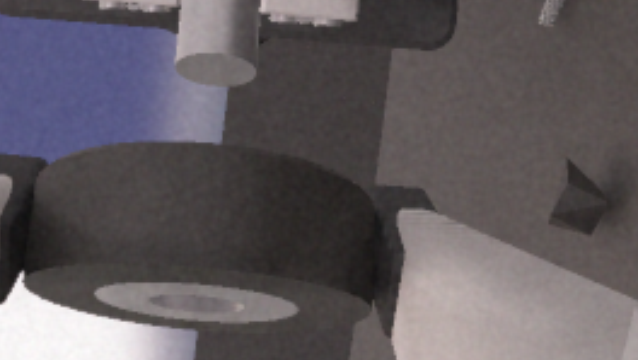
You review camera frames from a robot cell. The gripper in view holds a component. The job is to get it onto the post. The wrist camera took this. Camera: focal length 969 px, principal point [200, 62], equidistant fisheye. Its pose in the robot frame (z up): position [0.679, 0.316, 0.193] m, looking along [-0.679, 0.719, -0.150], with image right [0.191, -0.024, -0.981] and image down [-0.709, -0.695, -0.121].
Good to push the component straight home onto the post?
Yes. It's lined up and straight, so guide it straight on.

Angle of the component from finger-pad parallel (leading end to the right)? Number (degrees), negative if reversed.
0.0

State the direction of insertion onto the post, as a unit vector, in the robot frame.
[0.38, 0.93, -0.03]

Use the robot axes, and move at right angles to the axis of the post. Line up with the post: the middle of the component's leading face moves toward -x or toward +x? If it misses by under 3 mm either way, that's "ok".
ok

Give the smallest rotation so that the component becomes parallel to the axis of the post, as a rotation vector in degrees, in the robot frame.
[0, 0, 0]

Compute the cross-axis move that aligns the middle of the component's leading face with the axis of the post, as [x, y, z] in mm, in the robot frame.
[0.0, 0.0, 0.0]

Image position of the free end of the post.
[215, 70]

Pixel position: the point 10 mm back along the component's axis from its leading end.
[197, 292]

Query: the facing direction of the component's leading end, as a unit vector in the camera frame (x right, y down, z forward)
[0.08, -0.91, 0.41]

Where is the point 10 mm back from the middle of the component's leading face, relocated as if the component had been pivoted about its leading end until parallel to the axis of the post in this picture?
[197, 292]

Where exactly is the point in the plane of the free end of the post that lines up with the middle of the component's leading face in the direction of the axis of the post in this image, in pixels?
[215, 70]

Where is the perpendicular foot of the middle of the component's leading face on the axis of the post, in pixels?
[205, 196]
